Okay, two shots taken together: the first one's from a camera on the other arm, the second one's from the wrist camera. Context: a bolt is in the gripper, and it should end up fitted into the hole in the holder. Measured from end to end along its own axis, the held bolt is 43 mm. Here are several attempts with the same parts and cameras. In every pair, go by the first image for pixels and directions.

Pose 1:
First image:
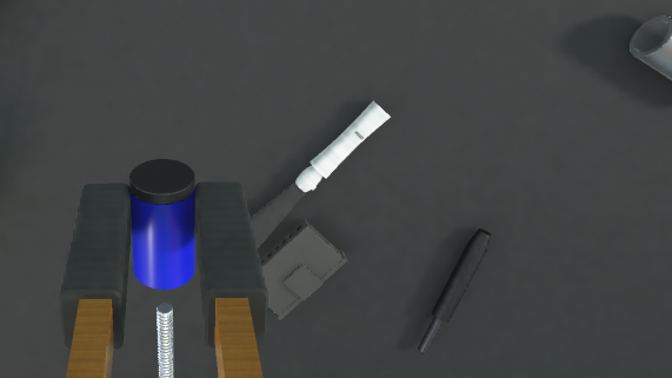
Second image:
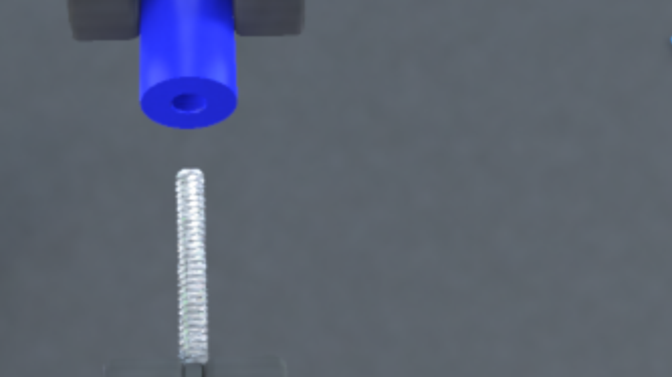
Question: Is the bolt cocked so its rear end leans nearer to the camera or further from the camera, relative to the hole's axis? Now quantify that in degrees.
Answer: 0 degrees
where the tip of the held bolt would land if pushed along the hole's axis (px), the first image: (164, 268)

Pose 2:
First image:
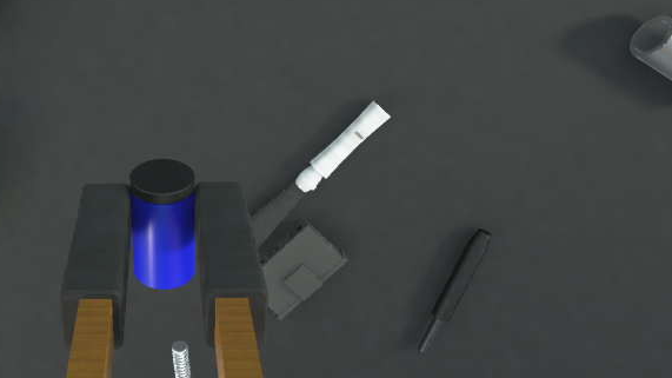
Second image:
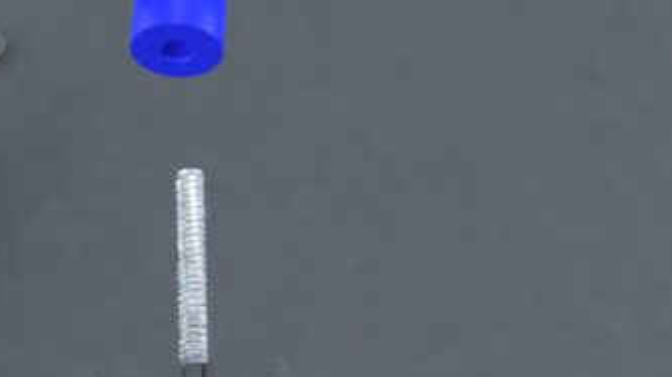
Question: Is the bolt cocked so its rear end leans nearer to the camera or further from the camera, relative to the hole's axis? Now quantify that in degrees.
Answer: 0 degrees
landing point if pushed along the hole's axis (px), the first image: (179, 273)

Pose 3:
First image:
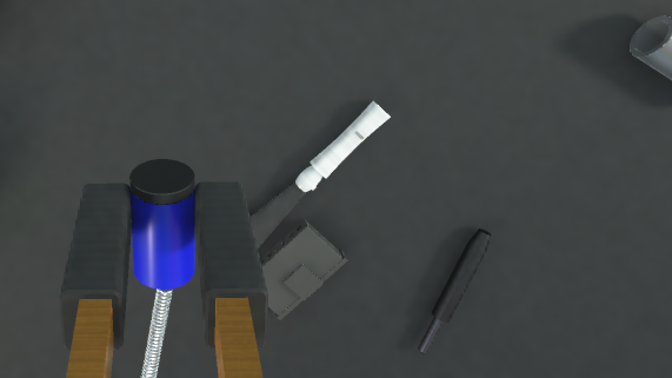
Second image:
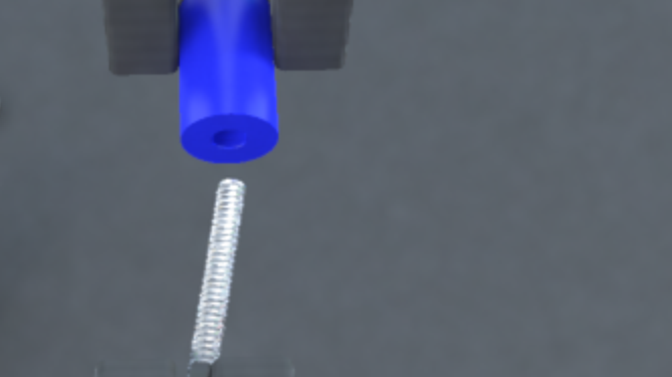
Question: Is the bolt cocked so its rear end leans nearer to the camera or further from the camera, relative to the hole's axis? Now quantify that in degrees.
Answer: nearer, 5 degrees
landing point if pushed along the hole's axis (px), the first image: (164, 264)

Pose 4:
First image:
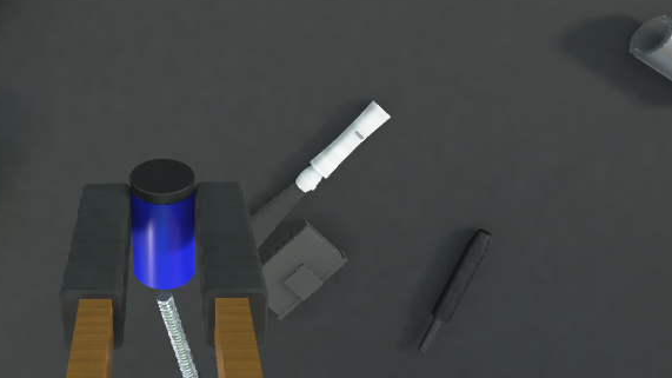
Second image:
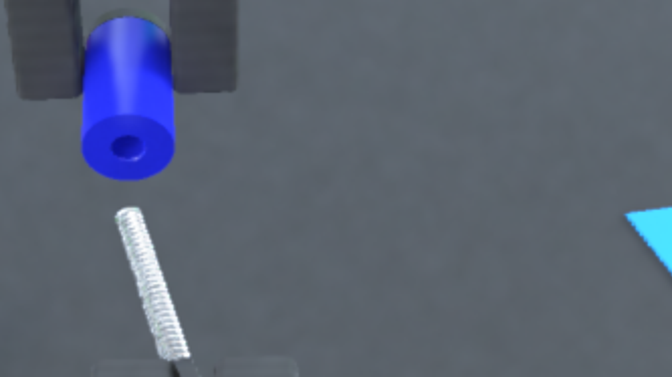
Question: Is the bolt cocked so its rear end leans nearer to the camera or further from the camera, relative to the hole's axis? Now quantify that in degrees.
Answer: 0 degrees
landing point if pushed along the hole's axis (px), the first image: (163, 259)

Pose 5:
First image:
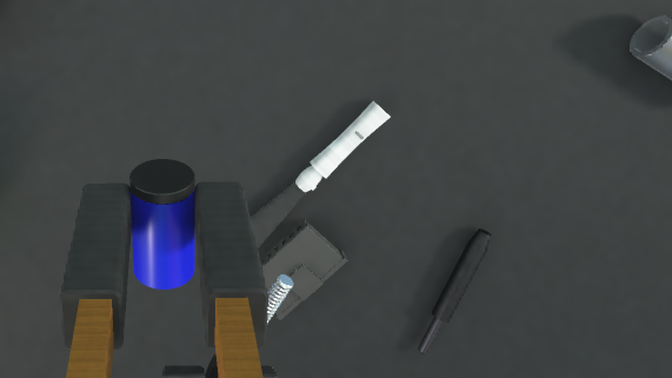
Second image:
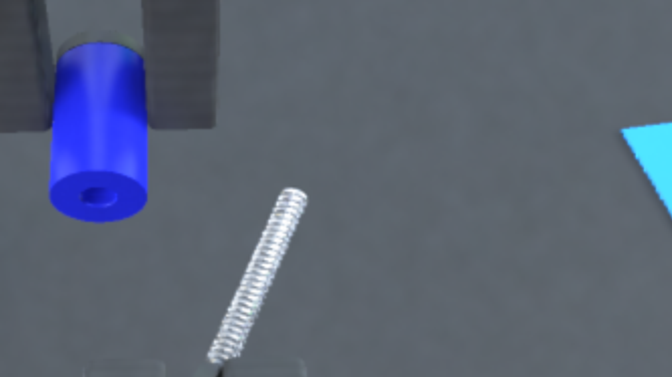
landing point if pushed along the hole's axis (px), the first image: (286, 273)

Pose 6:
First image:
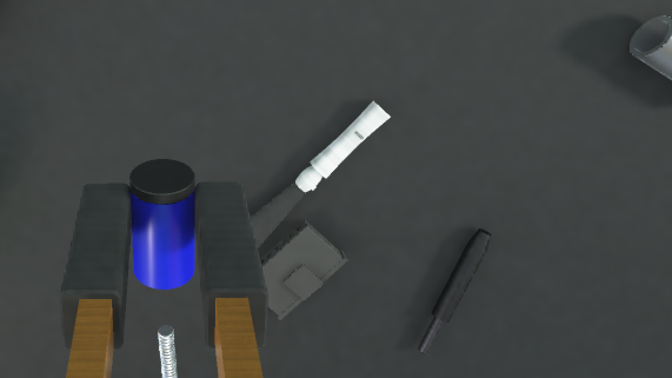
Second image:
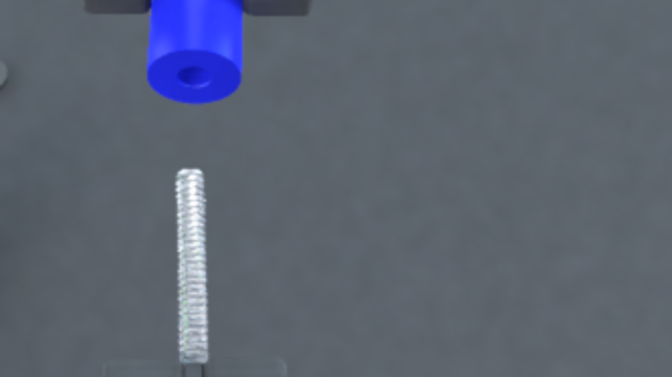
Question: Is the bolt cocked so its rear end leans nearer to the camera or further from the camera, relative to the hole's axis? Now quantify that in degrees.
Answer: further, 1 degree
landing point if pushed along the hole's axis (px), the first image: (164, 272)
